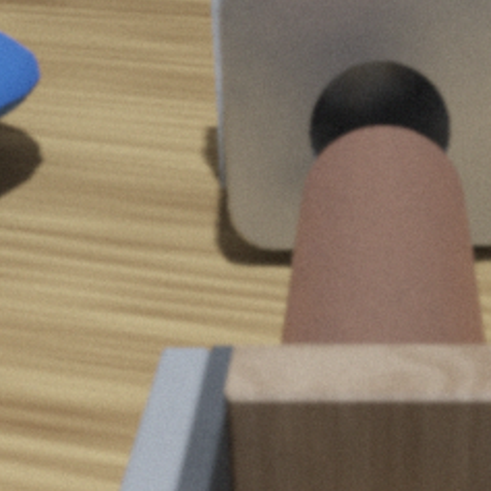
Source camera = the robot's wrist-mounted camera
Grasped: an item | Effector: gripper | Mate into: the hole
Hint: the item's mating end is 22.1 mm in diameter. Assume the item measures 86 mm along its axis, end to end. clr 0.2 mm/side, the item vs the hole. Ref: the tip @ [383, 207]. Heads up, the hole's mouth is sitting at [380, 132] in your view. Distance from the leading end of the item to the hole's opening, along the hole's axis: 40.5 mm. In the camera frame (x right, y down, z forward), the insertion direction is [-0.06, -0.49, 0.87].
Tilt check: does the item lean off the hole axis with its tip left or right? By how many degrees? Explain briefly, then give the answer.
Tip at [383, 207]
50 mm back along its center line: [383, 360]
If it were straight, that would be at [413, 361]
The difference has a component of 29.3 px left
At about 9.41 px/mm, that's 29.3 / 9.41 = 3.1 mm
Its rear end leans asin(3.1 / 50) = 4° that way, so its tip points right
Final answer: Right, 4°
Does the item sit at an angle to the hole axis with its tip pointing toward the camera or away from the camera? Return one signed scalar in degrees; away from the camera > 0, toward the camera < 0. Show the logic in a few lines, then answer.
If it were straight, the item would be seen about 19° from end-on
It's seen about 19° from end-on
Its rear end leans 19 - 19 = 0°
Final answer: 0
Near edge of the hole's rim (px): [365, 62]
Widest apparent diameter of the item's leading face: 163 px
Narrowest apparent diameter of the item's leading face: 157 px
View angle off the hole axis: 16°
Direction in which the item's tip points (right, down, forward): [0.00, -0.49, 0.87]
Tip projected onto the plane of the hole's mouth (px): [366, 123]
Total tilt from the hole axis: 4°
